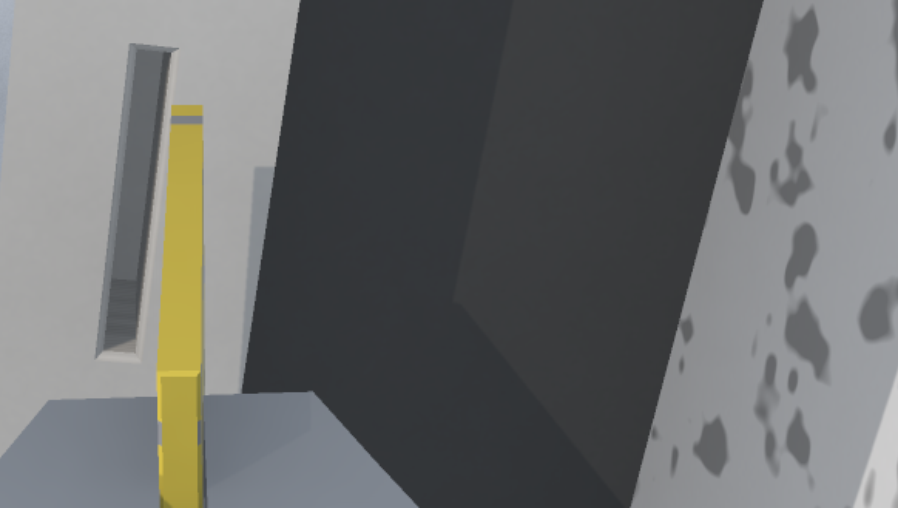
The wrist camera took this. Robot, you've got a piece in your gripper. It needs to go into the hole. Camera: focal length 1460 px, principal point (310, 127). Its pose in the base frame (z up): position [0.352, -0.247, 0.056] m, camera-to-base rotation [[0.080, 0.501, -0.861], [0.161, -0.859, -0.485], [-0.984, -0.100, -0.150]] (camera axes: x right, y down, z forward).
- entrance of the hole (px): (135, 210)
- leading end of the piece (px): (189, 259)
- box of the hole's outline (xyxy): [102, 51, 171, 357]
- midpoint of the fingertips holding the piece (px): (182, 436)
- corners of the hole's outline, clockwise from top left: (136, 51), (171, 55), (135, 357), (102, 354)
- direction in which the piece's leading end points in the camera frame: [-0.06, -0.41, 0.91]
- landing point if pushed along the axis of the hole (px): (187, 227)
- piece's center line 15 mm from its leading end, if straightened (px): (196, 368)
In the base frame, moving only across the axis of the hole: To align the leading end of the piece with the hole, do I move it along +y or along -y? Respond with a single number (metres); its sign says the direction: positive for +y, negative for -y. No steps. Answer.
0.001
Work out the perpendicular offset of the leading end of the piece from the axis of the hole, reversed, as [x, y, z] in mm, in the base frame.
[-0.2, 1.0, 3.9]
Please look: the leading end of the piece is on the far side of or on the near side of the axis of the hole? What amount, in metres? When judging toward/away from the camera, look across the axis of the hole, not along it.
0.002 m to the far side
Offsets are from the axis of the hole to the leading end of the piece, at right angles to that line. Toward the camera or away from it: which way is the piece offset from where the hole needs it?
Away
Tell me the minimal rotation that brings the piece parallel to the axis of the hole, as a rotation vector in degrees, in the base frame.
[0, 2, 4]
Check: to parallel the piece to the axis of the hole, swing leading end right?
no
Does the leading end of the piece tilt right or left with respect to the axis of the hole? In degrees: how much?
2.3 deg right
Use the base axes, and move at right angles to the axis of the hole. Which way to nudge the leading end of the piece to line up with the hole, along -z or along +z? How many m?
0.004 m +z
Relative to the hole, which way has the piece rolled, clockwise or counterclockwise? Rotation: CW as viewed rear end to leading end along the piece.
counterclockwise
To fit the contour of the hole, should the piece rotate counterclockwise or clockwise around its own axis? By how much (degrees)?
7.4 deg clockwise
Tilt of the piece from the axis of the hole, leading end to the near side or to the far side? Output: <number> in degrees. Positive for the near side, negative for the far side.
3.4
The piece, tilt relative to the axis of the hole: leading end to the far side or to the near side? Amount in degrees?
3.4 deg to the near side
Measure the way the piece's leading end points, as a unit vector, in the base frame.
[-0.99, -0.10, -0.03]
